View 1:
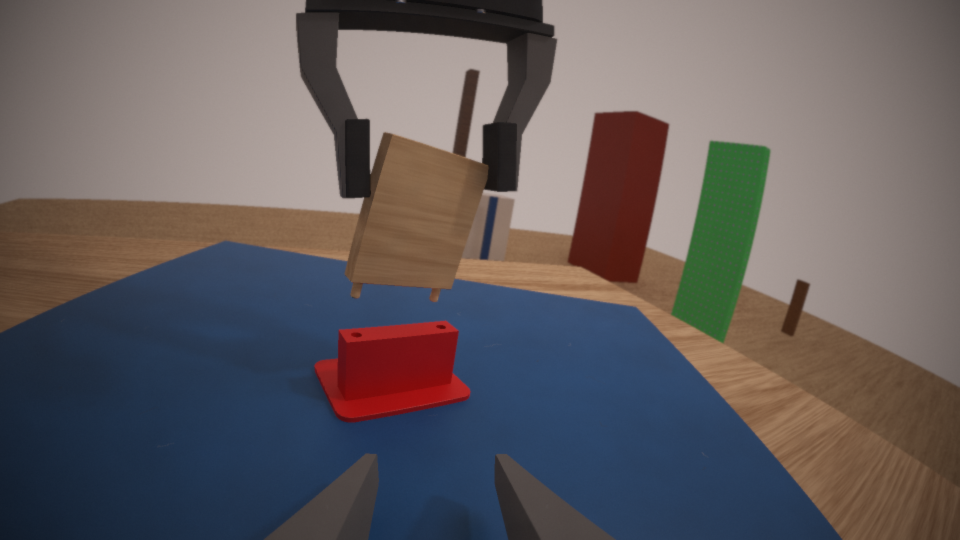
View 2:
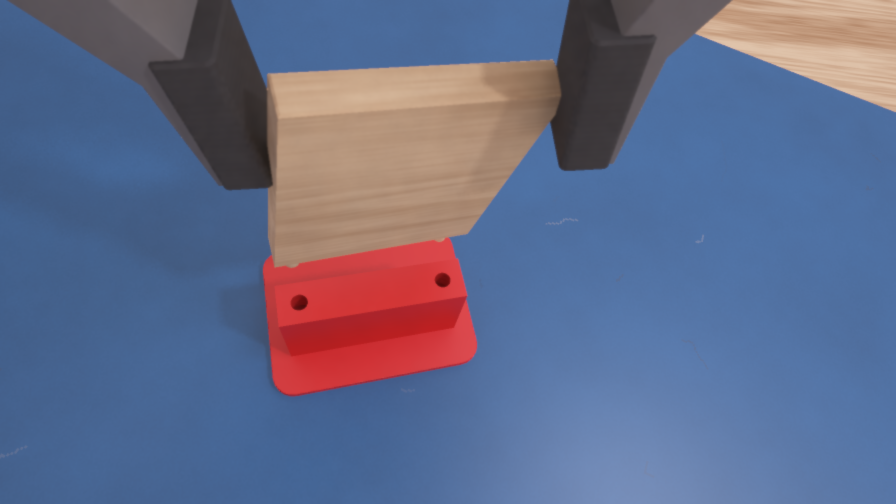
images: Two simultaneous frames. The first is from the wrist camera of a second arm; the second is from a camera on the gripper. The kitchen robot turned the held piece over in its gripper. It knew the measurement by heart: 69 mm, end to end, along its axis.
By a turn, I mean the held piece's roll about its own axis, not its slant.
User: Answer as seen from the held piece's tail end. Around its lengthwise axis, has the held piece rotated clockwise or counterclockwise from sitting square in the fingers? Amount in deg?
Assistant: 14.2 degrees counterclockwise
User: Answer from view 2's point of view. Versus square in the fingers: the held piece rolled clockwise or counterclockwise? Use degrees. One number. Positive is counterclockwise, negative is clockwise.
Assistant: 14.2
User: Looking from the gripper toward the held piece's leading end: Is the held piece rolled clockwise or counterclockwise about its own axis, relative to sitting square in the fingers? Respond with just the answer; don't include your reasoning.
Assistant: counterclockwise
